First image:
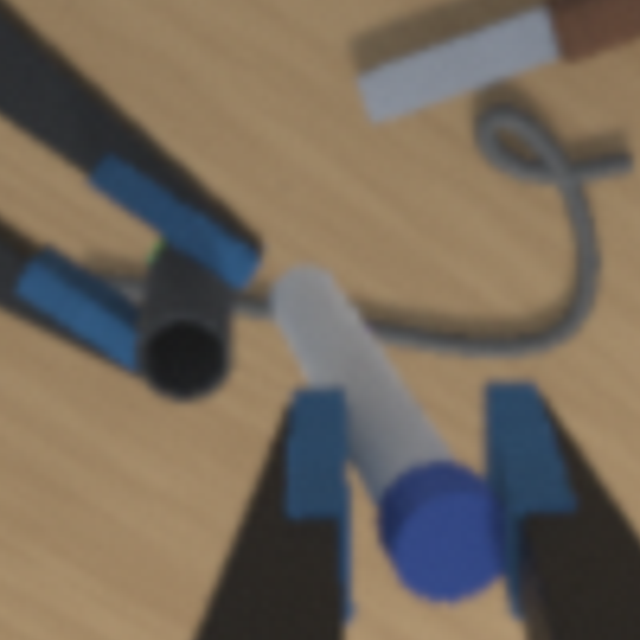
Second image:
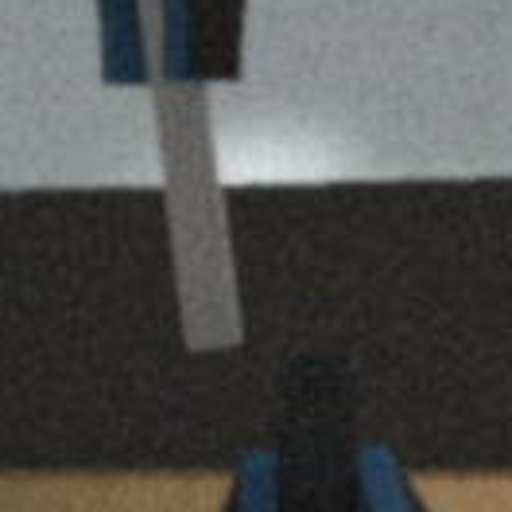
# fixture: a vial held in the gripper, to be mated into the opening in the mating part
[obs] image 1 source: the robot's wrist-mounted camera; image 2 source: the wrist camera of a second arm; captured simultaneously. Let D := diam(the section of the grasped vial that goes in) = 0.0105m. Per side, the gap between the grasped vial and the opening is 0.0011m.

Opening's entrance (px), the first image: (184, 358)
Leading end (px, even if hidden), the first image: (303, 296)
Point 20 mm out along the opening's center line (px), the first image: (180, 414)
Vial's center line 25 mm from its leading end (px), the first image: (340, 358)
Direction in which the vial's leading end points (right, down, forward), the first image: [-0.17, -0.36, 0.92]
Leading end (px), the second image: (214, 346)
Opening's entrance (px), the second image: (316, 361)
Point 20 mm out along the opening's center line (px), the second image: (315, 250)
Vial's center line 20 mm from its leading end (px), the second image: (200, 241)
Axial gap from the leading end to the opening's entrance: 1.7 mm
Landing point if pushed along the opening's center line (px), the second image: (214, 354)
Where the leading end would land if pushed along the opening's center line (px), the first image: (302, 292)
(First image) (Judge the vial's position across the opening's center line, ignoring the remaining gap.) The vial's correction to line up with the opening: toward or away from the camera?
Away
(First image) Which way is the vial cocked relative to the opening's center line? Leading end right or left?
Left
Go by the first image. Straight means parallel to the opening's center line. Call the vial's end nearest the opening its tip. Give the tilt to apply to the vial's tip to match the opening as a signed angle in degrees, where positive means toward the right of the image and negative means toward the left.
+9°
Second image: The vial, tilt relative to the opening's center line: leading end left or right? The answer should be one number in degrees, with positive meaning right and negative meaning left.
6
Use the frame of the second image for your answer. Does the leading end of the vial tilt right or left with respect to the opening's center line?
Right
